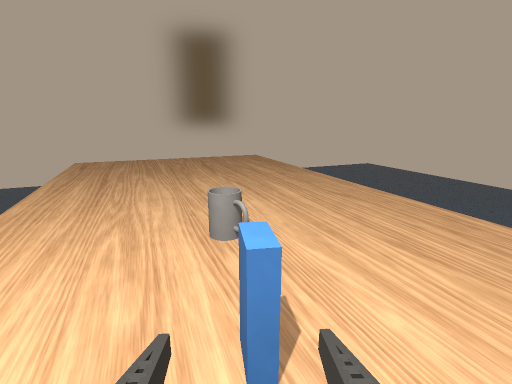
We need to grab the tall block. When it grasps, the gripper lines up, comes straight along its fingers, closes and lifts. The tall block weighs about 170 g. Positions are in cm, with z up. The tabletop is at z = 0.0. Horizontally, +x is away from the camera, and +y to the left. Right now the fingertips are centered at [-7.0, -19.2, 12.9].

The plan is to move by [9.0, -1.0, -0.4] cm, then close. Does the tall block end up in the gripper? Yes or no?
No
